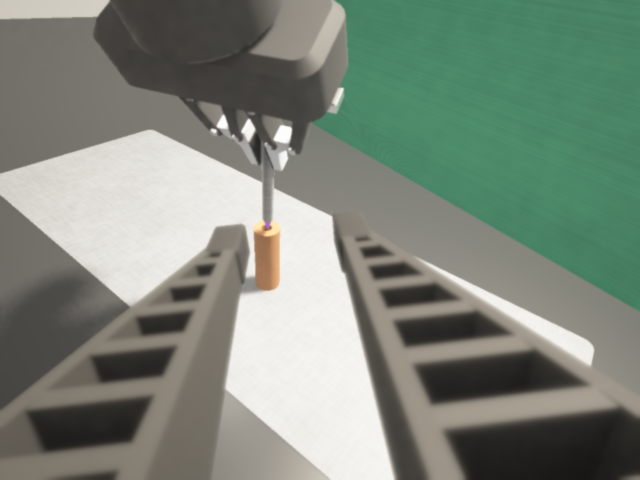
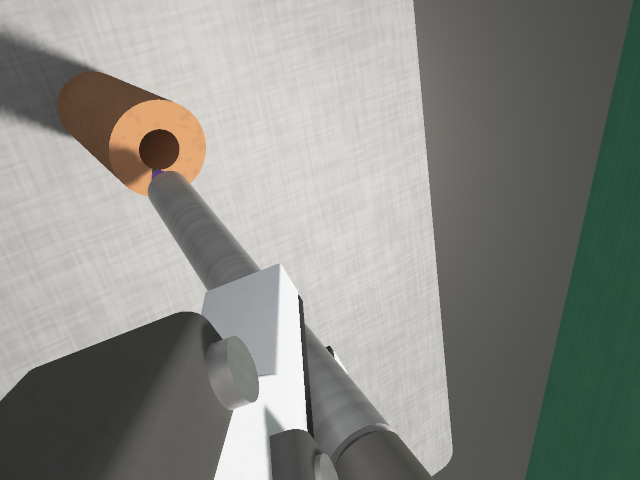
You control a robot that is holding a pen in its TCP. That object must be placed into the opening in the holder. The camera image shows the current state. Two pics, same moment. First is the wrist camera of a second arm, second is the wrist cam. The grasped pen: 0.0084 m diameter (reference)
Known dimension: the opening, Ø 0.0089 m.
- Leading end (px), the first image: (267, 229)
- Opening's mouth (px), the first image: (266, 227)
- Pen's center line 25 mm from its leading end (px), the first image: (267, 205)
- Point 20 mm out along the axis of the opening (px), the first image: (266, 206)
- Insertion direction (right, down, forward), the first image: [-0.07, 0.79, 0.61]
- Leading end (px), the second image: (154, 170)
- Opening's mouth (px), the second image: (159, 149)
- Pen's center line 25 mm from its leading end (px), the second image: (188, 217)
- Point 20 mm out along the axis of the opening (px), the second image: (192, 171)
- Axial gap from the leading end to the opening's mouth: 1.1 mm
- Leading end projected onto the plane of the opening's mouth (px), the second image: (152, 169)
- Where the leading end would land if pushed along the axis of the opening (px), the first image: (267, 231)

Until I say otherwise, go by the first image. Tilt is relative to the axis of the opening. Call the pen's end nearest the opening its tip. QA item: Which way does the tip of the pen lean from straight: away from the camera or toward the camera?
The tip leans 7° away from the camera.

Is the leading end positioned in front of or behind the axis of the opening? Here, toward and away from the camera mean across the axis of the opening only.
In front

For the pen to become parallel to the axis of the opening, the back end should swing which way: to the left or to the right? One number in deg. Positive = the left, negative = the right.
1

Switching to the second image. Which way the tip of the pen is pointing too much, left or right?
It points too much to the right.

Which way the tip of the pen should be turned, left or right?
It should be turned to the left.
